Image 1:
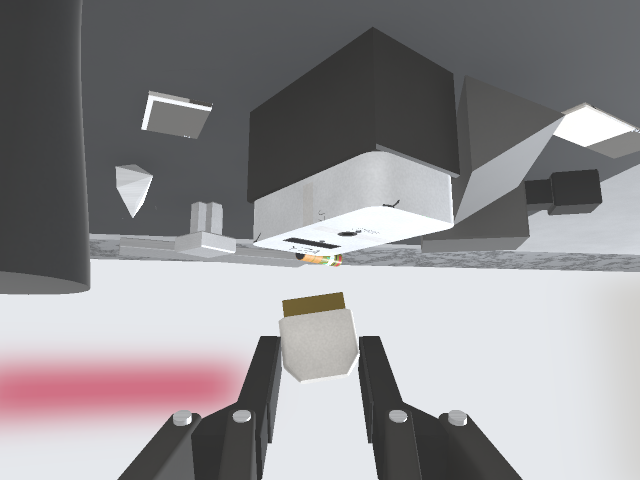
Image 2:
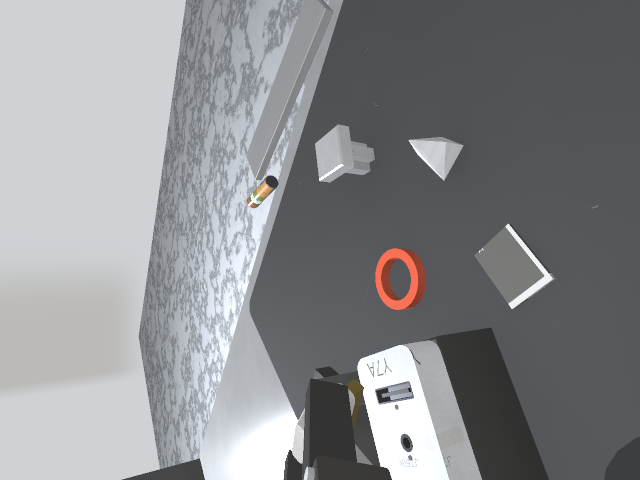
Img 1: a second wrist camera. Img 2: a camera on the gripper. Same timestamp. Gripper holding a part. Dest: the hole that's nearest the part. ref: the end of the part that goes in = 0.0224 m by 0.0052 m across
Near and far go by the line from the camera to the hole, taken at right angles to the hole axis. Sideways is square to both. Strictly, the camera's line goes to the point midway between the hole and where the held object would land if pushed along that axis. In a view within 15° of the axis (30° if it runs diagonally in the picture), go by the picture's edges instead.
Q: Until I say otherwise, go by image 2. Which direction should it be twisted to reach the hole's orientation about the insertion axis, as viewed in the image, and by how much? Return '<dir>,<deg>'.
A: clockwise,39.4

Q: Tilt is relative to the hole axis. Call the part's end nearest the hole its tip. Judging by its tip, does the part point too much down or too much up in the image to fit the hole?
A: up

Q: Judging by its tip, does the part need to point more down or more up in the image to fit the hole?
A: down

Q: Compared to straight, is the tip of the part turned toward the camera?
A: No

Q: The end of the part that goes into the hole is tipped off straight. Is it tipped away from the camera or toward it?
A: away

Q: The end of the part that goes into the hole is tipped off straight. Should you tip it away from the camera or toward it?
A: toward
